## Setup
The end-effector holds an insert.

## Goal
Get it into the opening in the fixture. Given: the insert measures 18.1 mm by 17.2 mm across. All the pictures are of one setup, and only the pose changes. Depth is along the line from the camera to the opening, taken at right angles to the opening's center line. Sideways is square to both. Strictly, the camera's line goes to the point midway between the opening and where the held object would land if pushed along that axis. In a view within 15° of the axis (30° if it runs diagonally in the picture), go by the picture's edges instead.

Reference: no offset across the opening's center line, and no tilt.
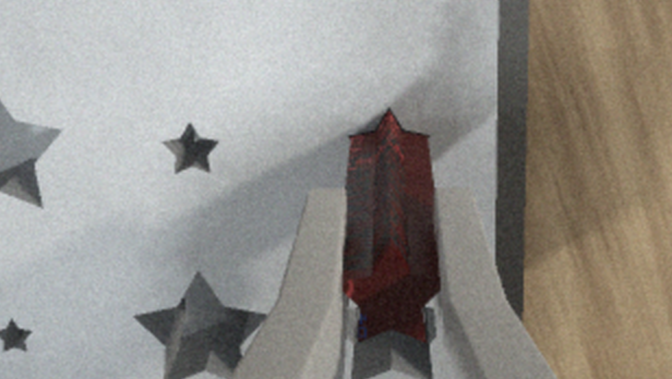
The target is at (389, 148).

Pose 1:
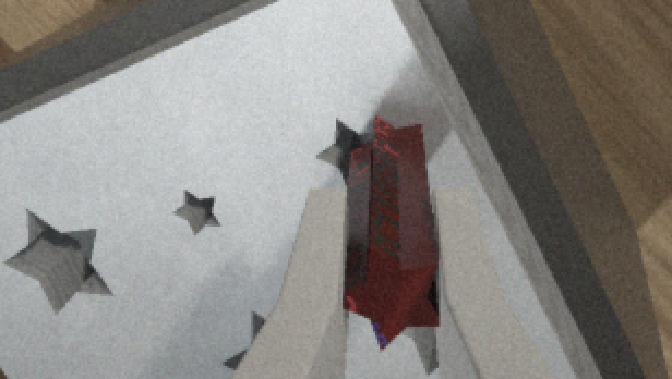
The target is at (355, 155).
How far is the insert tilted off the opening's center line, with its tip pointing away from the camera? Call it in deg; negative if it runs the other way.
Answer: 8
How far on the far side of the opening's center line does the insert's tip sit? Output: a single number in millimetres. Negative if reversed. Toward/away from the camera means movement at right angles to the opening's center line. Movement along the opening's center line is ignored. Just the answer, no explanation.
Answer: -7
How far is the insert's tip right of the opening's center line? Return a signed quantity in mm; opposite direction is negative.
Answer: 7
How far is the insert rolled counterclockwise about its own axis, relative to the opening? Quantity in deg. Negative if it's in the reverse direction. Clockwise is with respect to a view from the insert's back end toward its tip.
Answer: -2
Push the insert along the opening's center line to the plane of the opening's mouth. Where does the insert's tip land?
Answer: (392, 144)

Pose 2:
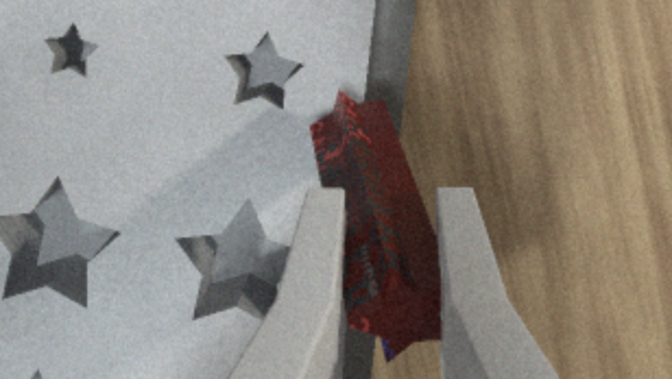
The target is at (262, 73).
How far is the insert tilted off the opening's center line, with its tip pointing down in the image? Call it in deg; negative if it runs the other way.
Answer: -18
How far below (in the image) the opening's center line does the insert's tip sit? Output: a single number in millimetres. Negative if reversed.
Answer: 10
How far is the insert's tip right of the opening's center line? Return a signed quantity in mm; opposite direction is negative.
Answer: 22
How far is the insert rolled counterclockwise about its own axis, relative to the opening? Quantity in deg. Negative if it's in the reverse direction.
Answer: 24
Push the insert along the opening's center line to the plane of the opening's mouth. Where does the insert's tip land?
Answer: (351, 112)

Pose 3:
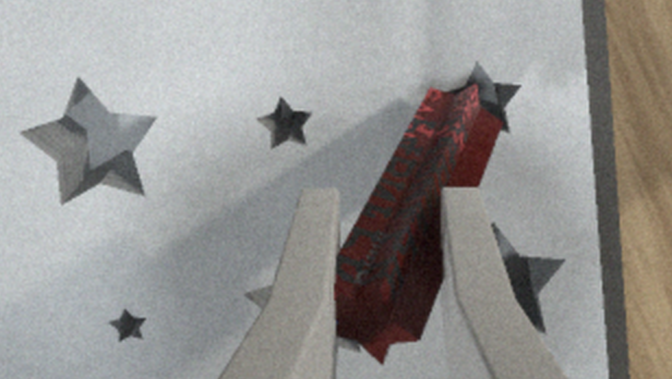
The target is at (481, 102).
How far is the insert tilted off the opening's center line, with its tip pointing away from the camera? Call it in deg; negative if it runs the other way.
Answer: -9
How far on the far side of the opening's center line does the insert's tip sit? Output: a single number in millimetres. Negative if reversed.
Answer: -2
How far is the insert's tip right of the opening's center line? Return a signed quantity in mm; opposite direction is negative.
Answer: -5
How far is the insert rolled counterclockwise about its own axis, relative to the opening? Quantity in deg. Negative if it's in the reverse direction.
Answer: -27
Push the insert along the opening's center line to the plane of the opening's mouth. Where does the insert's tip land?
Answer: (459, 102)

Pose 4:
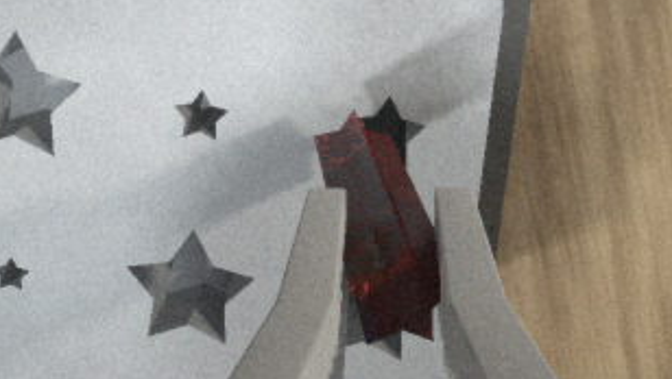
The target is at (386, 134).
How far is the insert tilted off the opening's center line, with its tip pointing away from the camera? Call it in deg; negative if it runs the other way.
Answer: -1
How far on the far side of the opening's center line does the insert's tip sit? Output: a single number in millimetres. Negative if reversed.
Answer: -2
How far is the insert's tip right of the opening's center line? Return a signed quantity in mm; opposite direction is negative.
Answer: -8
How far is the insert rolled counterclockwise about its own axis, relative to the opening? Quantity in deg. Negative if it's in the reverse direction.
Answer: 2
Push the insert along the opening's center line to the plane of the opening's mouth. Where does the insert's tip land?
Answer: (353, 125)

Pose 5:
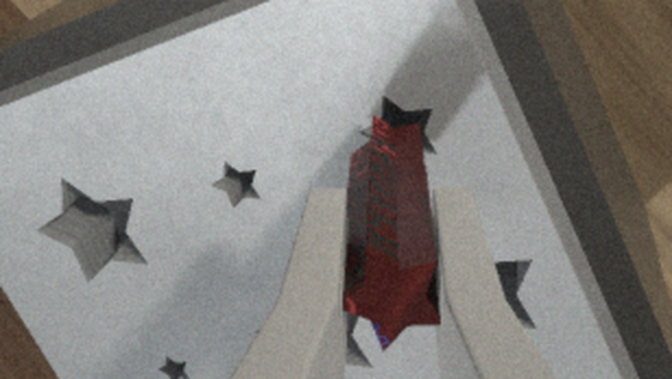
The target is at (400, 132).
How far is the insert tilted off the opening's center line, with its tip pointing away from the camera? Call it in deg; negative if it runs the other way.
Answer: 9
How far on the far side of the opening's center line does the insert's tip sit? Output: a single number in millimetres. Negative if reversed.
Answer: 2
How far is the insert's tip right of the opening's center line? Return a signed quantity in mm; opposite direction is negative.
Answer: -1
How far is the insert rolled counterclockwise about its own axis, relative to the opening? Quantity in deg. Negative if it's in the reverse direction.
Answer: 3
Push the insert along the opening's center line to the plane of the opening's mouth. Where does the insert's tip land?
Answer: (394, 136)

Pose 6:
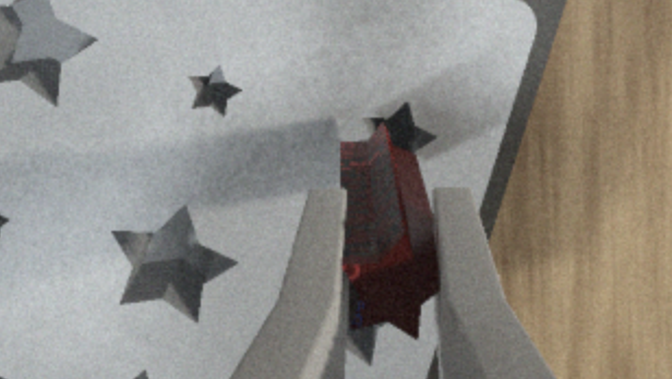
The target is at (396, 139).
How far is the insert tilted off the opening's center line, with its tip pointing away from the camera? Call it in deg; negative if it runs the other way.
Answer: 4
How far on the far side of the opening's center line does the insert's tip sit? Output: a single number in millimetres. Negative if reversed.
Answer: 1
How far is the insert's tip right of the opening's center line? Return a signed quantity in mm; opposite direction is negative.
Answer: -5
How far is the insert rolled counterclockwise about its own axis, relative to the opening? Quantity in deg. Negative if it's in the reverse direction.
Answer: 4
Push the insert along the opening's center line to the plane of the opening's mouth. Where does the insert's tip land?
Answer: (376, 143)

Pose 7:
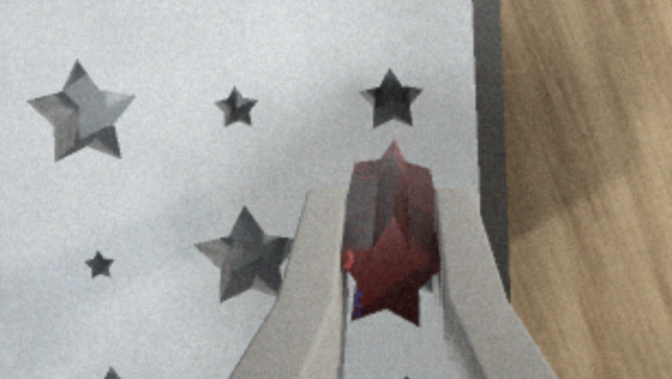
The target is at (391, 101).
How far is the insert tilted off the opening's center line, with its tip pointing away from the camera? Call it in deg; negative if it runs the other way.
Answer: 8
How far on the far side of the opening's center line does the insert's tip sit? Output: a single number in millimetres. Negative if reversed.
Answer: 3
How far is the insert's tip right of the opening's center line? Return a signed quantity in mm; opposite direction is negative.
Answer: 0
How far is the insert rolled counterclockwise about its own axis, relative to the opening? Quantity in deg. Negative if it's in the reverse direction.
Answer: -8
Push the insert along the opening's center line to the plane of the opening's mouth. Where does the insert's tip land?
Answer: (392, 110)
